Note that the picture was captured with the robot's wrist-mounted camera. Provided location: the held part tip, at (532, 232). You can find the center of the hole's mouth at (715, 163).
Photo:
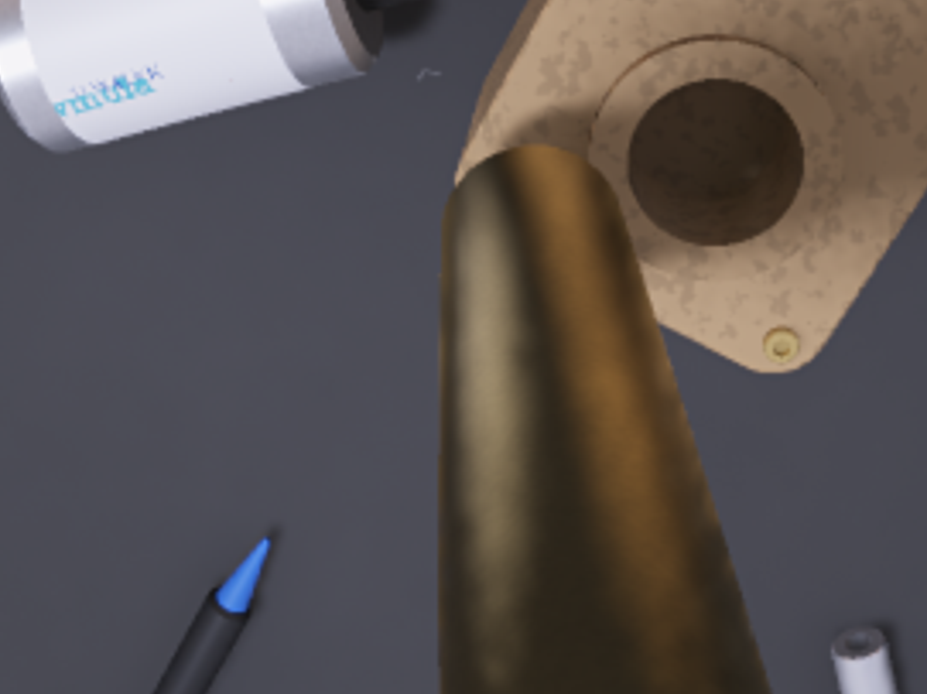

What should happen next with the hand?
Swing the held part's back end 5.3 degrees to the left, pivoting on its tip. Shift the held part 22.9 mm to the right and 4.5 mm toward the viewer. Then slide it straight in.
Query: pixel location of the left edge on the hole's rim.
(627, 166)
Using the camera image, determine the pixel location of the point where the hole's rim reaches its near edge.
(714, 78)
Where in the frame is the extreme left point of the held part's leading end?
(441, 240)
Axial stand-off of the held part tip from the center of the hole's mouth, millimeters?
10.5 mm
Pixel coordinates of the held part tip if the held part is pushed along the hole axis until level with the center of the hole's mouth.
(536, 204)
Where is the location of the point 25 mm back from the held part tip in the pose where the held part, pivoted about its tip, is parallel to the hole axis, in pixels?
(522, 312)
